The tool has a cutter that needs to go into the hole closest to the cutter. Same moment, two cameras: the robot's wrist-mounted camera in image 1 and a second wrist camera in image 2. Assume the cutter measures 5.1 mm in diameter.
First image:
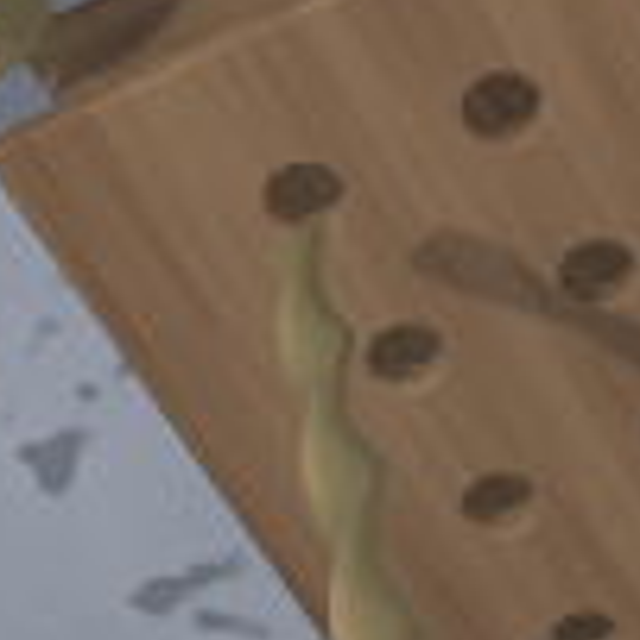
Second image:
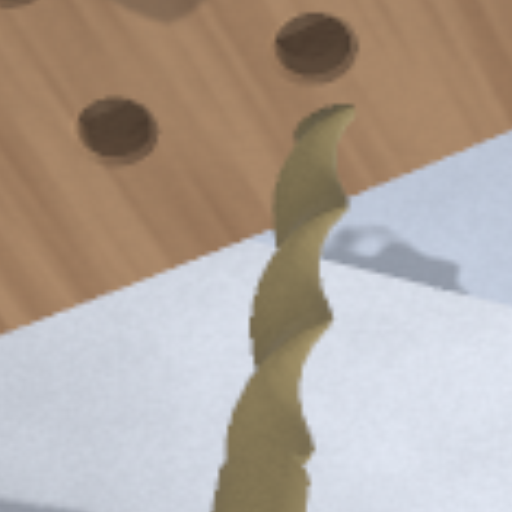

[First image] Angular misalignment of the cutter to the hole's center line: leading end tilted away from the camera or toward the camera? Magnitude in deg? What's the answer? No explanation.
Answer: Toward, 4°

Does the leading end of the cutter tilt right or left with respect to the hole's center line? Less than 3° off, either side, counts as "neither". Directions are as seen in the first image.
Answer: Left

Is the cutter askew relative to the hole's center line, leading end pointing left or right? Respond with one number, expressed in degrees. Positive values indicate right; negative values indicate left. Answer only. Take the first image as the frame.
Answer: -9

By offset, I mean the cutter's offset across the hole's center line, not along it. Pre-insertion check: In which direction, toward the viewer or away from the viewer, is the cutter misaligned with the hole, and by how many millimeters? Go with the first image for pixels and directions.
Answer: Toward the viewer, 1 mm

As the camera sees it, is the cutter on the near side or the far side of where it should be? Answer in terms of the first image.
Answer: the near side

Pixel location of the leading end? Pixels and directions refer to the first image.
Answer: (297, 244)

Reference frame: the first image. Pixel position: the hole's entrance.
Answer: (306, 200)

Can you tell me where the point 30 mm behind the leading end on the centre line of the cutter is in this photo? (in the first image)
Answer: (359, 551)

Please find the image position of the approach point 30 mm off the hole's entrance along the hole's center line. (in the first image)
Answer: (289, 457)

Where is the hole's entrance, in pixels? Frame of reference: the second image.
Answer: (312, 48)

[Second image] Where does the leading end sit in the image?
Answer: (324, 123)

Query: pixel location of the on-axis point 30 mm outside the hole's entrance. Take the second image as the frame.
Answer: (344, 319)

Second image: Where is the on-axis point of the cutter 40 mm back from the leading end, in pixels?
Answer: (261, 493)

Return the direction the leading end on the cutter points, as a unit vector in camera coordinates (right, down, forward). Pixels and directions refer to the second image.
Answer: [0.11, -0.36, 0.93]

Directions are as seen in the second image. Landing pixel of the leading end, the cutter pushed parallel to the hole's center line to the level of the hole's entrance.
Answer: (317, 60)

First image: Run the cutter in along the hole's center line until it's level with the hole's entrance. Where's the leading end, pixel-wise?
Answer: (301, 187)

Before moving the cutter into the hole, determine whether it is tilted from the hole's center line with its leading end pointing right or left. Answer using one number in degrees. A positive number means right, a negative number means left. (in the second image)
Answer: 8

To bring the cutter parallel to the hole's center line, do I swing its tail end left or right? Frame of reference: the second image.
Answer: Right
